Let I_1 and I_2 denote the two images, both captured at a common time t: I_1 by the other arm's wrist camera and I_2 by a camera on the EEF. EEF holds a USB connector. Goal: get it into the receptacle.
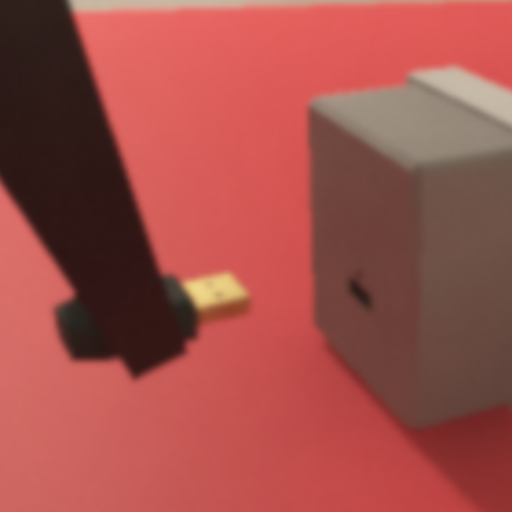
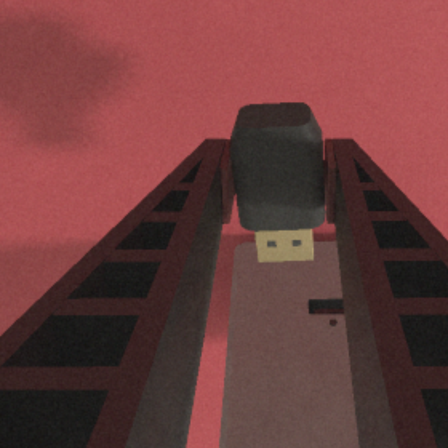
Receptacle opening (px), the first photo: (359, 293)
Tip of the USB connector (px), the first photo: (239, 293)
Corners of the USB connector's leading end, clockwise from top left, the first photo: (229, 273), (250, 295), (251, 314), (230, 291)
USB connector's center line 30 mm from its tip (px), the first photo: (99, 325)
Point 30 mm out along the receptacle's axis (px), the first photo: (242, 319)
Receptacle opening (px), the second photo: (332, 306)
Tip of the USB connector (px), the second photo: (285, 254)
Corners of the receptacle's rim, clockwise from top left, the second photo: (308, 299), (355, 298), (356, 313), (308, 314)
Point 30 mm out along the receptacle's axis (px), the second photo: (334, 225)
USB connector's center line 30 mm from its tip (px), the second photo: (276, 146)
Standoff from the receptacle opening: 34.0 mm
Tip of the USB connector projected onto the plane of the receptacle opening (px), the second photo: (288, 348)
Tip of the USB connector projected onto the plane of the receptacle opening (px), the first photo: (381, 264)
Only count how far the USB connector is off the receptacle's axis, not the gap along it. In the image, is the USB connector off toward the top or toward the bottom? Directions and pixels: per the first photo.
Top
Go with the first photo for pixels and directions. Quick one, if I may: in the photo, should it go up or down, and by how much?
Down, 5.7 mm
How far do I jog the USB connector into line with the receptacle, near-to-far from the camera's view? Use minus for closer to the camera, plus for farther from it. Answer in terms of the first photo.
+16.2 mm
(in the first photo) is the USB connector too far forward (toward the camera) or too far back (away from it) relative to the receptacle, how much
too far forward, 16.2 mm
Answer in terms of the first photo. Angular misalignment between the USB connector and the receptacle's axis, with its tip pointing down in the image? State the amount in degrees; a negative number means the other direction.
-1.1
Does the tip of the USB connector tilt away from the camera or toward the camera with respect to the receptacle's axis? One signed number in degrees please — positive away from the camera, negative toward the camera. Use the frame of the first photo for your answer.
+1.9
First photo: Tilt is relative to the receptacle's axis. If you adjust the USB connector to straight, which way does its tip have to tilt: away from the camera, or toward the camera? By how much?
Toward the camera, 1.9 degrees
